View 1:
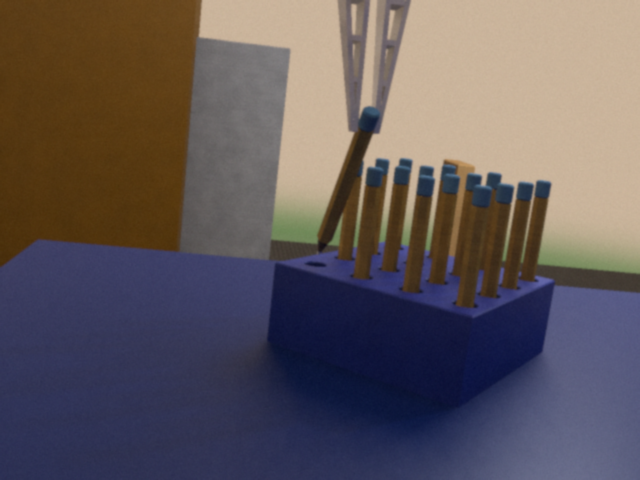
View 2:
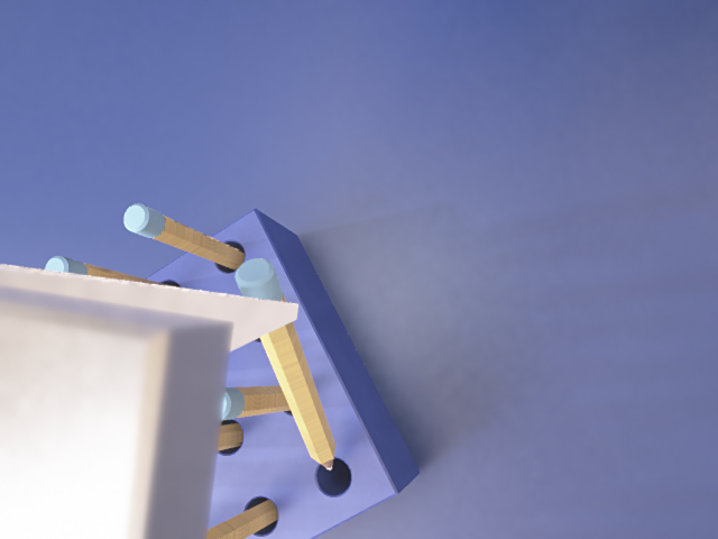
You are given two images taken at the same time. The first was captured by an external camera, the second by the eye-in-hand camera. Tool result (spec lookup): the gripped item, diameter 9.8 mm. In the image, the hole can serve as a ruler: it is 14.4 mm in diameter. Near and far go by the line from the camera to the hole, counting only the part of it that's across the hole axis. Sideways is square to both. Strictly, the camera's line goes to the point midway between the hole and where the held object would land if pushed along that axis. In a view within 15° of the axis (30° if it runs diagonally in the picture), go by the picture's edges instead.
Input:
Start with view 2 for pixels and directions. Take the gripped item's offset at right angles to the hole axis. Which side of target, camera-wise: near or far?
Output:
Near.
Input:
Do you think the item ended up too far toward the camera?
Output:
Yes
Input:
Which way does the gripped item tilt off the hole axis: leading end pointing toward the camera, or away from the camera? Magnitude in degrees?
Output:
away, 21 deg
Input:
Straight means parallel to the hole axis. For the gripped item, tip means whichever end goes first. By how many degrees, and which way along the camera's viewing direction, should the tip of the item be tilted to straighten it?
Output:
21° toward the camera
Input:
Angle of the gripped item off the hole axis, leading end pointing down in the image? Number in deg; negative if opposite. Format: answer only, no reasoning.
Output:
26
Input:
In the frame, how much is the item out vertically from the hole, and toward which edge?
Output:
3.1 mm, toward the top edge
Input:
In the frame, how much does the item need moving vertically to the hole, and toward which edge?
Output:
3.1 mm, toward the bottom edge
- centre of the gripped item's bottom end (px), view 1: (318, 254)
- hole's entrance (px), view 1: (315, 264)
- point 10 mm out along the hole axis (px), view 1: (317, 248)
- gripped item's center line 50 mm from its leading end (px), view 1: (340, 196)
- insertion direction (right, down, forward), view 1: [-0.11, 0.98, 0.19]
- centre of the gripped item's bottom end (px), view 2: (330, 468)
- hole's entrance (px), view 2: (333, 476)
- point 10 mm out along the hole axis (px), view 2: (325, 481)
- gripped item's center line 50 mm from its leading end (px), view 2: (304, 401)
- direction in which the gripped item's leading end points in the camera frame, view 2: [0.13, 0.68, 0.72]
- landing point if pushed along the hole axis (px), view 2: (335, 466)
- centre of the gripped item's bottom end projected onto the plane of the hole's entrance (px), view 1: (317, 265)
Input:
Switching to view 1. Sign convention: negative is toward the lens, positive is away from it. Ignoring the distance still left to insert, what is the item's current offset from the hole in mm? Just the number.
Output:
-4.0
